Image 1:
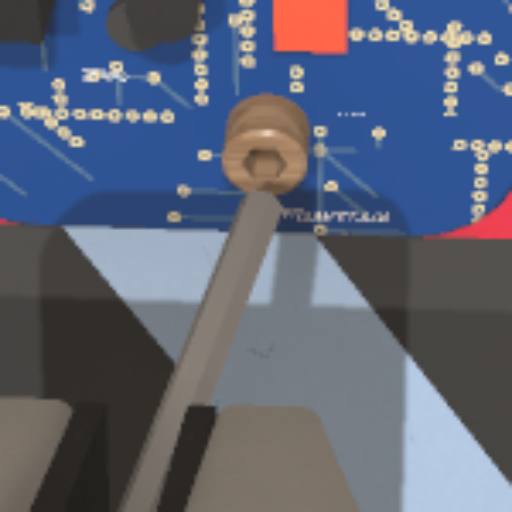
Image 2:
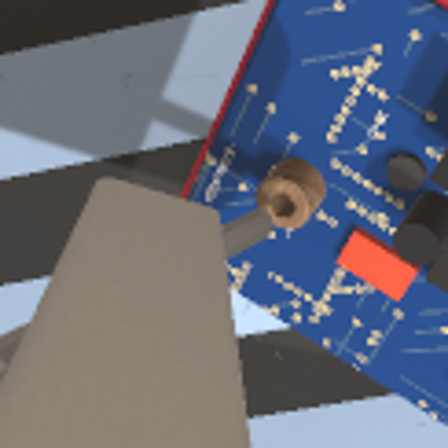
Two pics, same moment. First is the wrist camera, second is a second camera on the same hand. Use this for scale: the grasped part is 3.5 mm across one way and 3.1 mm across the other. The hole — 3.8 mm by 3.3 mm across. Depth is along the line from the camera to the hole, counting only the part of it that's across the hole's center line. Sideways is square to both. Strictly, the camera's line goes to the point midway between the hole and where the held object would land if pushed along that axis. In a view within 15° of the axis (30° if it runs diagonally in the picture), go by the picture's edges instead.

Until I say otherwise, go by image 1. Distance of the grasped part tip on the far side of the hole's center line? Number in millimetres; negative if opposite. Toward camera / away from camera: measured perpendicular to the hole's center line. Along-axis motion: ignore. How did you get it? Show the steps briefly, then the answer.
Image 1: leading end at x=263, y=201, hole at x=264, y=166
Image 2: leading end at x=262, y=222, hole at x=281, y=205
Let g be the gap along the axis, d the offset away from image 1's camera, and s the offset to the right in image 1
s ≈ 0.2 mm
In image 1 it looks 2.9 mm out along the axis: 0.61 g + 0.79 d = 2.9
In image 2 it looks -0.4 mm across the axis (right is positive): -1.0 d + 0.06 s = -0.4
Solving: g = 4.2 mm, d = 0.4 mm
Answer: 0.4

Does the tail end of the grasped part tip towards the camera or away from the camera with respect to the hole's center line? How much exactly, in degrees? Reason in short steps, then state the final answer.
Leading end at x=263, y=201
20 mm back along its center line: x=187, y=396
If it were straight, that would be at x=244, y=372
The difference has a component of 38.0 px away from the camera
At about 9.65 px/mm, that's 38.0 / 9.65 = 3.9 mm
Its tail end leans asin(3.9 / 20) = 11° that way, so its leading end points towards the camera
Answer: away, 11 deg

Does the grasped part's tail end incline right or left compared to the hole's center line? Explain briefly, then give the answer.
Leading end at x=263, y=201
20 mm back along its center line: x=187, y=396
If it were straight, that would be at x=244, y=372
The difference has a component of 54.8 px left
At about 13.53 px/mm, that's 54.8 / 13.53 = 4.1 mm
Its tail end leans asin(4.1 / 20) = 12° that way, so its leading end points right
Answer: left
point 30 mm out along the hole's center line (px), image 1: x=235, y=424
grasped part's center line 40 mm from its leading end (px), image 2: x=41, y=338
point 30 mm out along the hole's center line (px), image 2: x=154, y=358
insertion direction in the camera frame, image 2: [0.35, -0.50, 0.79]
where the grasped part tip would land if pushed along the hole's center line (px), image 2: x=277, y=204
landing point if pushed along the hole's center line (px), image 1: x=266, y=170
